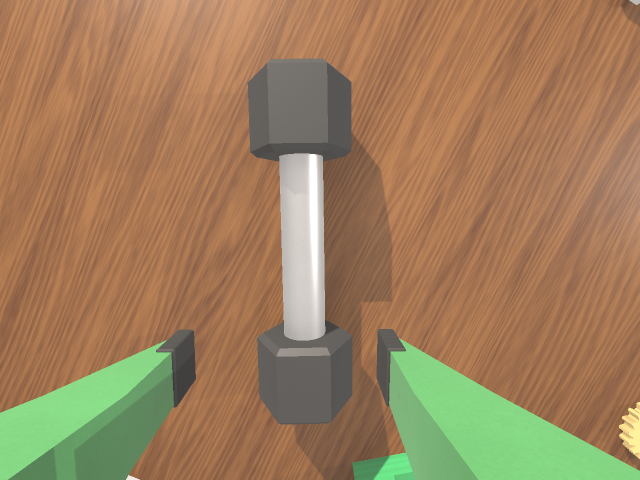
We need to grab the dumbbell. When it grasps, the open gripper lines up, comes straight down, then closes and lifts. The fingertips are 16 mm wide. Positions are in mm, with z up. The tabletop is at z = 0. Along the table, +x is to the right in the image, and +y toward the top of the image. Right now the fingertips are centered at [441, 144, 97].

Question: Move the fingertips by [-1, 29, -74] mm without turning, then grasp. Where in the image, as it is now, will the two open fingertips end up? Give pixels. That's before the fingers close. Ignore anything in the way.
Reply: [238, 247] and [351, 247]

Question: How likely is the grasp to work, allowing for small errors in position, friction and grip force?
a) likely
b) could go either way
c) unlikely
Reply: a

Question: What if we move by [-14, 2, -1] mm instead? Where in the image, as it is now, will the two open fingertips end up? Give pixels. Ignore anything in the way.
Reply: [155, 349] and [336, 348]

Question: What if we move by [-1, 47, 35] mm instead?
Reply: [125, 227] and [406, 227]

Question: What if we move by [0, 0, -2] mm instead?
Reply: [197, 352] and [375, 351]

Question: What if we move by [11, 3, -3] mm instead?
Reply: [229, 342] and [405, 342]

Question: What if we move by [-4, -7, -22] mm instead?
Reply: [205, 347] and [357, 346]

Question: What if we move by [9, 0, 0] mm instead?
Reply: [221, 354] and [402, 353]

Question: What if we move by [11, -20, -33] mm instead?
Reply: [247, 362] and [386, 361]

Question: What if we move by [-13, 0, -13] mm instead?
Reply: [173, 339] and [336, 339]
